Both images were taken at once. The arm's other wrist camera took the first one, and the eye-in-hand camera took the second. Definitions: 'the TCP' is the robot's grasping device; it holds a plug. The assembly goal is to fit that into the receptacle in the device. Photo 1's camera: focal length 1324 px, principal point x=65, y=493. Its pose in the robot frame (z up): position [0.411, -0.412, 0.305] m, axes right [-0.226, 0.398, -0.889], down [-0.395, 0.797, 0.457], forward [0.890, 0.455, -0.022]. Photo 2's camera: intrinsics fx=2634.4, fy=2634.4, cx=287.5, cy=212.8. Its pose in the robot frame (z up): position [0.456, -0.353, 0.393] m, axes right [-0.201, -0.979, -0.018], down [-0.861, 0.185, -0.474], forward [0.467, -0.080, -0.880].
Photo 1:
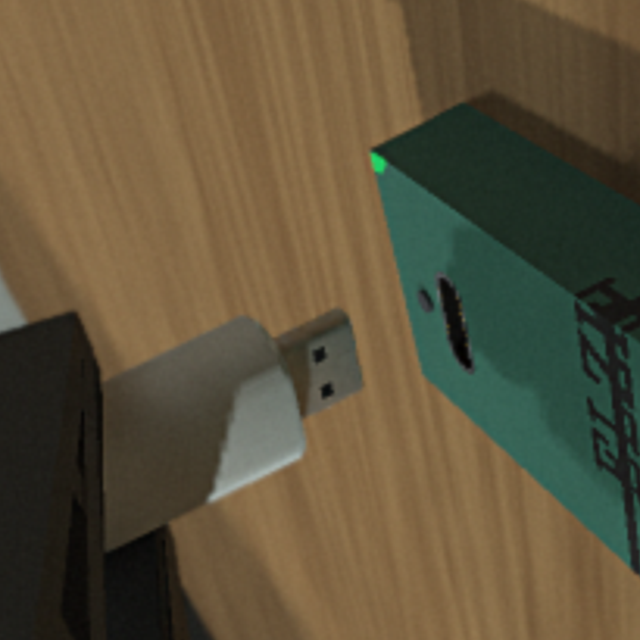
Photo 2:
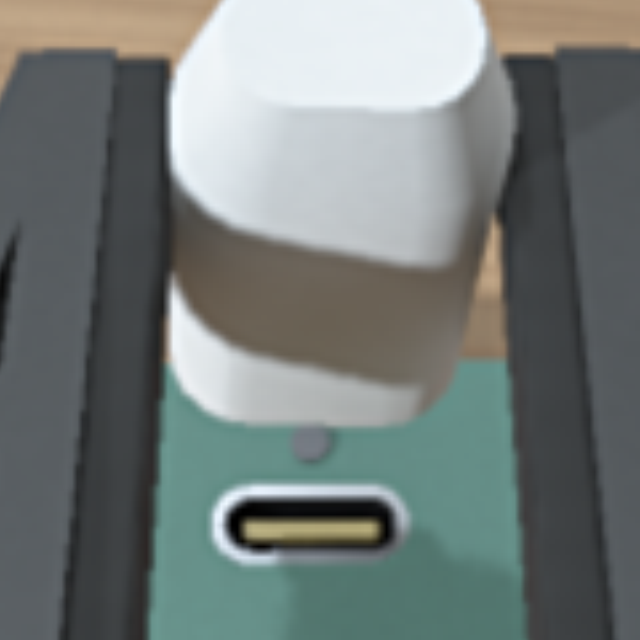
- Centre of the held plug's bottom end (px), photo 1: x=351, y=348
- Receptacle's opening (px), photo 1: x=455, y=323
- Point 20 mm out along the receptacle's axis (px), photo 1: x=234, y=437
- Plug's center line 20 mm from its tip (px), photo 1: x=134, y=454
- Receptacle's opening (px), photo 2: x=310, y=524
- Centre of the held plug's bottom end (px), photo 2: x=307, y=401
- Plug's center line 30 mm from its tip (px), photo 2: x=343, y=106
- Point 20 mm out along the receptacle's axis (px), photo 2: x=305, y=355
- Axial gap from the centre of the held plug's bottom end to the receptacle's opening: 7.7 mm
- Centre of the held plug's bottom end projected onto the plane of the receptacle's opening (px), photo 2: x=308, y=463
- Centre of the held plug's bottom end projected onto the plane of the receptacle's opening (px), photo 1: x=434, y=306

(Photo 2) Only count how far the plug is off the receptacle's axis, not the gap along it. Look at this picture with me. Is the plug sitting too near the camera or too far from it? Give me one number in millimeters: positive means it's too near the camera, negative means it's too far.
-3.3 mm

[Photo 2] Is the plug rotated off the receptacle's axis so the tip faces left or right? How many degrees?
Left, 3°

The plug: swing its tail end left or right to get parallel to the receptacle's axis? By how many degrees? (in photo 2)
Left, 3°

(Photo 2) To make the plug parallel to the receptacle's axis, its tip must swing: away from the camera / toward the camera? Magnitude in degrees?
Toward, 2°

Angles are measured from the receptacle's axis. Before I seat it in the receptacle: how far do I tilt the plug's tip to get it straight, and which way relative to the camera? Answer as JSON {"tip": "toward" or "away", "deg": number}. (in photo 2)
{"tip": "toward", "deg": 2}
